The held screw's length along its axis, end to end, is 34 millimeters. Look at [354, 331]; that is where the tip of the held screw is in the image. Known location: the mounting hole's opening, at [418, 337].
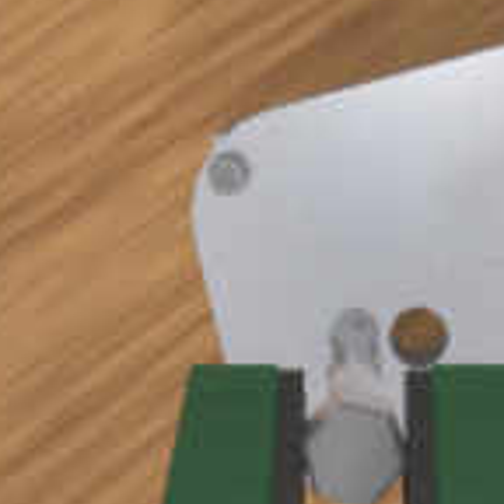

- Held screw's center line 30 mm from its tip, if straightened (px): [342, 433]
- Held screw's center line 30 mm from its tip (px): [353, 439]
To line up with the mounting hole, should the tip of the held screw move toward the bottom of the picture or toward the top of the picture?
Down
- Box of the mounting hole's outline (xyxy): [389, 307, 447, 367]
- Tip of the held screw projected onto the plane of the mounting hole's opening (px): [361, 281]
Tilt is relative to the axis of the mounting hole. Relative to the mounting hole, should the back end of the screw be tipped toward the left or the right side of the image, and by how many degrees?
Toward the left side, 1.8 degrees
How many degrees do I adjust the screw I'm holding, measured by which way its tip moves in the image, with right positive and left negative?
1.8°
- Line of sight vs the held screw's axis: 15.9°
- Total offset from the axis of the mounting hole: 8.8 mm
